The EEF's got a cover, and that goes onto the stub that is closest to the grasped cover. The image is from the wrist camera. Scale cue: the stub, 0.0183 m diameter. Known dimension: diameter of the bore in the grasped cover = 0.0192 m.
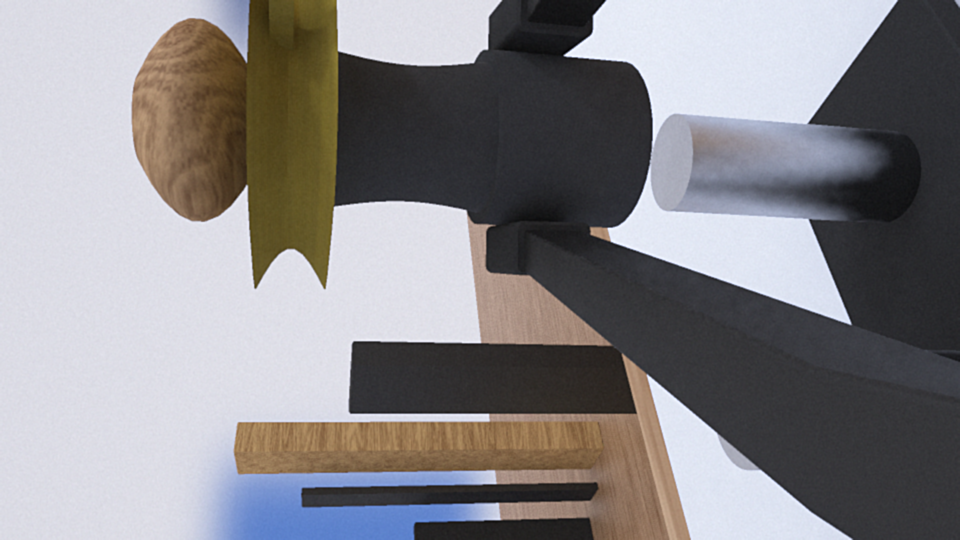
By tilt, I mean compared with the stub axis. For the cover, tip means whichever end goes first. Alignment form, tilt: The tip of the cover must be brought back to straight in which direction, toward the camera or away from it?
The tip must be brought back 4° toward the camera.
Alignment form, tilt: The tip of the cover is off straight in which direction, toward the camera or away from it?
The tip is off straight by 4° away from the camera.
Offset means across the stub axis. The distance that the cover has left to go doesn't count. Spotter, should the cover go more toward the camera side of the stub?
No
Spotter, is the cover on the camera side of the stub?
Yes
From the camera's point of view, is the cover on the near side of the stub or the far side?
The near side.
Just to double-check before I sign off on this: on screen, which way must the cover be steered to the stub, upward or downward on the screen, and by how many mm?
Downward, 2.3 mm
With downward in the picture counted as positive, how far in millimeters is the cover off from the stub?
-2.3 mm
